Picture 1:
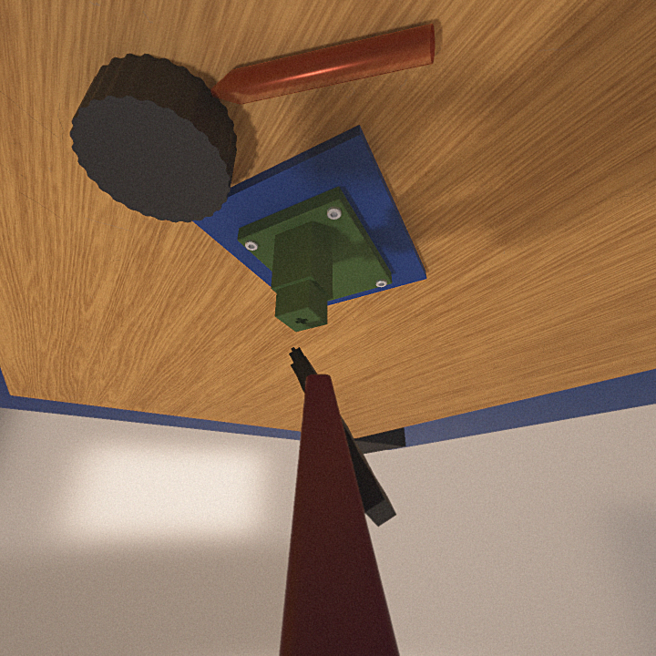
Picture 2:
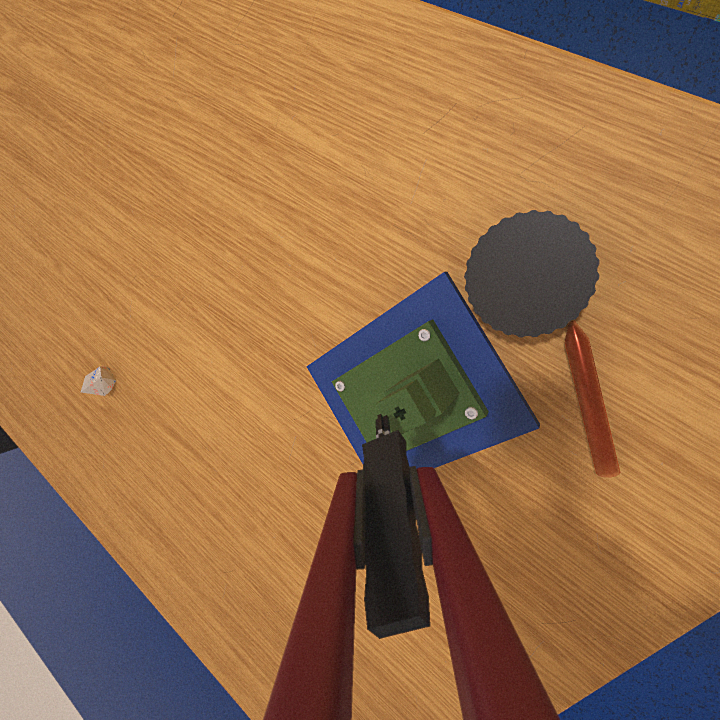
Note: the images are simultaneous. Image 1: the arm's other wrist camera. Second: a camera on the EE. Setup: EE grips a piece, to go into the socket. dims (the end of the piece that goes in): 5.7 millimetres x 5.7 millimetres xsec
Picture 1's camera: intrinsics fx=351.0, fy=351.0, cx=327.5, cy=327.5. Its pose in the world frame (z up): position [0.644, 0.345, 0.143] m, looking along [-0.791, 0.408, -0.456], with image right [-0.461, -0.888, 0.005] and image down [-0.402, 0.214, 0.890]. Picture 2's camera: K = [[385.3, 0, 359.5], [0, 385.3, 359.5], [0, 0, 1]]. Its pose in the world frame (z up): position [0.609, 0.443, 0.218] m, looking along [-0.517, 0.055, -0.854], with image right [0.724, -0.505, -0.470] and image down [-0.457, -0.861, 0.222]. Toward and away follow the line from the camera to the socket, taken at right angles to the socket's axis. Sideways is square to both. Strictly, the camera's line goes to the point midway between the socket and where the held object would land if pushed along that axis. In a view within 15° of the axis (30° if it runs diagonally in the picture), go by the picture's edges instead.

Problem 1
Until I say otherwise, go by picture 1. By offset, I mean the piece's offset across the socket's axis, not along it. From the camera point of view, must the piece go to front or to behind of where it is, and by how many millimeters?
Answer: To front, 2.1 mm
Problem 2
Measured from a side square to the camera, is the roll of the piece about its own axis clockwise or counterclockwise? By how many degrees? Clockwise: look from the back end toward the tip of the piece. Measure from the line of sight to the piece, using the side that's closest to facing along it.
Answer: Hard to tell from this view: somewhere between 13.0 degrees clockwise and 24.0 degrees counterclockwise. I'd look again from closer, or from another side.
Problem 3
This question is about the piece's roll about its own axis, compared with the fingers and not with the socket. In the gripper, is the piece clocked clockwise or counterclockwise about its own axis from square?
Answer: Counterclockwise
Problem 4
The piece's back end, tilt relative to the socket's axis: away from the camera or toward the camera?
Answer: Toward
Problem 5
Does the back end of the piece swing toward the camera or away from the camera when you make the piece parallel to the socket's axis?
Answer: Away
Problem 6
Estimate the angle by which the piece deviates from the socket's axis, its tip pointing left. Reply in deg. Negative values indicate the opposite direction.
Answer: 20.4
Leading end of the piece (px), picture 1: (294, 351)
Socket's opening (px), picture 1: (301, 321)
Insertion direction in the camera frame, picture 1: [-0.01, -0.89, 0.46]
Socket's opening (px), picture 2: (399, 413)
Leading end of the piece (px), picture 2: (382, 418)
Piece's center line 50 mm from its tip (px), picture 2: (390, 526)
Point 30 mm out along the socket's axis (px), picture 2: (370, 439)
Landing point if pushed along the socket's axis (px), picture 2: (395, 407)
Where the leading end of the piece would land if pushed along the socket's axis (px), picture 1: (296, 322)
